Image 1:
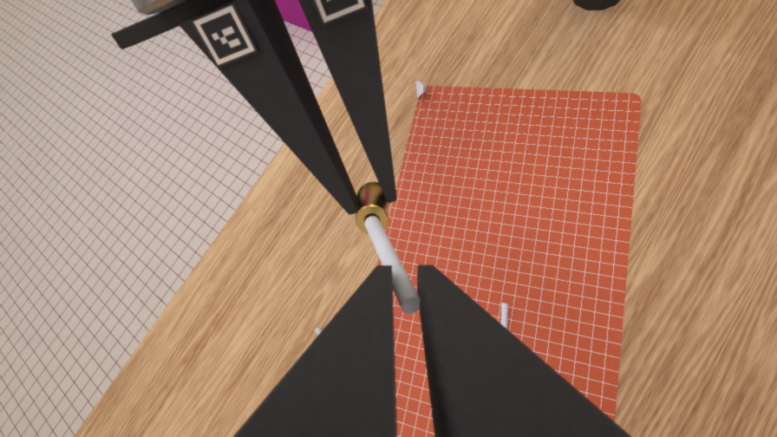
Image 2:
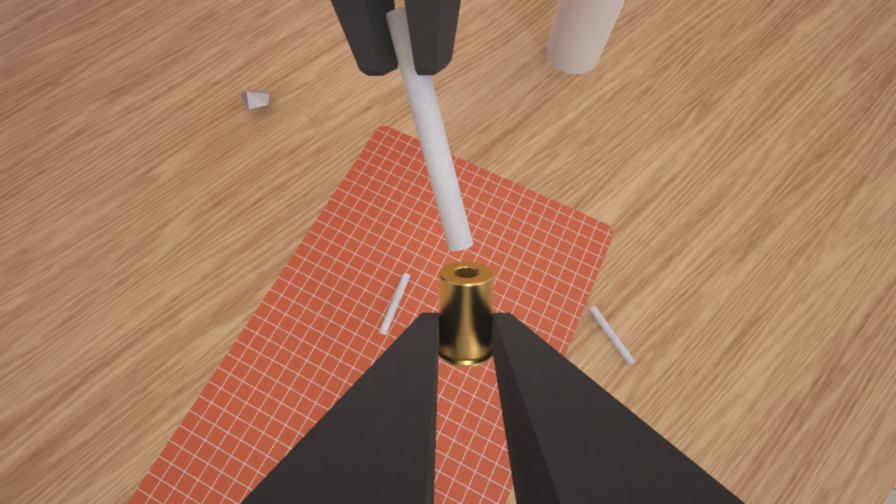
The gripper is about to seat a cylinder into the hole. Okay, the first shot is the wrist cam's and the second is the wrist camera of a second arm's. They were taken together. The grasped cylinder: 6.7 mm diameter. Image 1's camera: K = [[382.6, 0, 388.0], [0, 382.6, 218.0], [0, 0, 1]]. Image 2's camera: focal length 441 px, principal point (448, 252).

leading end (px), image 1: (372, 222)
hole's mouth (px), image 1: (372, 220)
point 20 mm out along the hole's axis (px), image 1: (369, 242)
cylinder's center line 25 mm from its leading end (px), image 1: (385, 251)
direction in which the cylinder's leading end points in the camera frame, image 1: [-0.25, -0.44, 0.86]
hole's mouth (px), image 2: (466, 271)
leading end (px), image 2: (460, 246)
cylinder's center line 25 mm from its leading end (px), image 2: (437, 154)
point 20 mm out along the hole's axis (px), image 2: (467, 204)
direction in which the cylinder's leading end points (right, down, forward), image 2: [0.25, 0.92, 0.30]
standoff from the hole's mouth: 9.1 mm
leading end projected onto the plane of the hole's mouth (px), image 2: (460, 277)
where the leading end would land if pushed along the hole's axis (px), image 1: (373, 213)

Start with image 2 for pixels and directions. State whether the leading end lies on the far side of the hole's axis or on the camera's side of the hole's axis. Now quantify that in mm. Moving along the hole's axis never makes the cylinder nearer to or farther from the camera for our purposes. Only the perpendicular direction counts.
3.3 mm to the camera's side

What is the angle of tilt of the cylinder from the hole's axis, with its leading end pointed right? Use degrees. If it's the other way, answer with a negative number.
15

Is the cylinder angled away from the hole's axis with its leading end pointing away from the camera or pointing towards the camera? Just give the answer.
towards

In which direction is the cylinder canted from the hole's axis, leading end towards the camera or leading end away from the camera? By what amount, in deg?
4° towards

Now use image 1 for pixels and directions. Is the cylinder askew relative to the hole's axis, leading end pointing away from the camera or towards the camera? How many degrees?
2° away

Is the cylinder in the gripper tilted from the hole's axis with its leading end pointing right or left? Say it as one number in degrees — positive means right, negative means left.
-15
